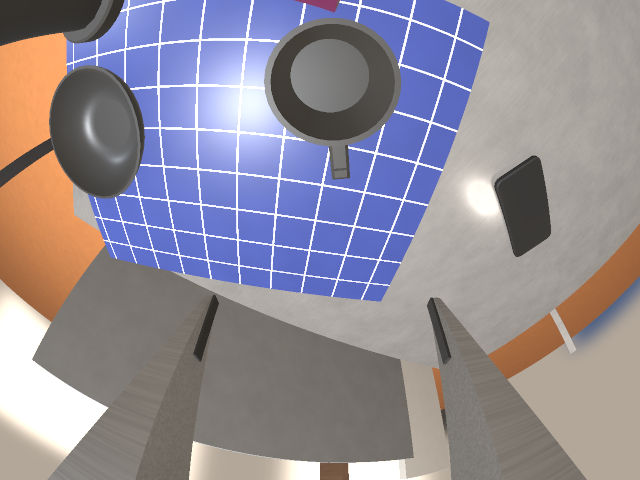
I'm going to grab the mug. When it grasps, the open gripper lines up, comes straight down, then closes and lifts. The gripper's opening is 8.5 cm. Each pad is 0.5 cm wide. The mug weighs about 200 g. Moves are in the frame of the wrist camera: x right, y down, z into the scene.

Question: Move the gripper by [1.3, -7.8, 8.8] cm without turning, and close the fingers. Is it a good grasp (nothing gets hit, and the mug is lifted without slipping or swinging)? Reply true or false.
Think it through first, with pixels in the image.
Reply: Open fingertips: [281, 166] and [395, 168]
Their height above the table: 5.6 cm
Way in: clear.
The fingers overlap it by 2.3 cm from their tips.
Width at the pads: 1.1 cm
Once gripped, the pads press on it head-on.
Weight: about 200 g
Center of mass: [331, 86], 5.7 cm horizontally from the middle of where it's gripped
The pads can hold that.
Answer: true
